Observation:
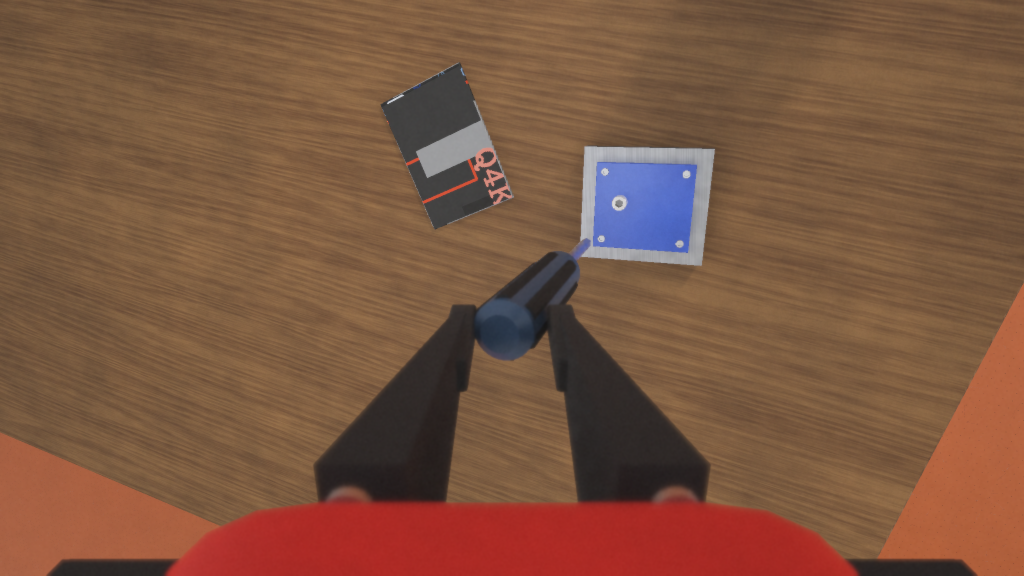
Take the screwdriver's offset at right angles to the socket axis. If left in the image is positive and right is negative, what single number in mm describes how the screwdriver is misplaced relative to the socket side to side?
+5.9 mm
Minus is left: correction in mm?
5.9 mm
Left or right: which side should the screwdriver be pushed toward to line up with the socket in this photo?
right
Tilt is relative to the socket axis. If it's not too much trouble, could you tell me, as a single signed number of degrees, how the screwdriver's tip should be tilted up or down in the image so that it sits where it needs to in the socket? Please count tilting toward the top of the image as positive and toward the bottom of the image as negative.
+2.4°
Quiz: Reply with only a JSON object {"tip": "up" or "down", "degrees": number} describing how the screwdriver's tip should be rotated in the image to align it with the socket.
{"tip": "up", "degrees": 2.4}
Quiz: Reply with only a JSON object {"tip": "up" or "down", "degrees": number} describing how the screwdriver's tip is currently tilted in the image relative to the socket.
{"tip": "down", "degrees": 2.4}
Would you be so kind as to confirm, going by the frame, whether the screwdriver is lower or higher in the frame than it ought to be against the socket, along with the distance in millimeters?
Lower, 6.8 mm
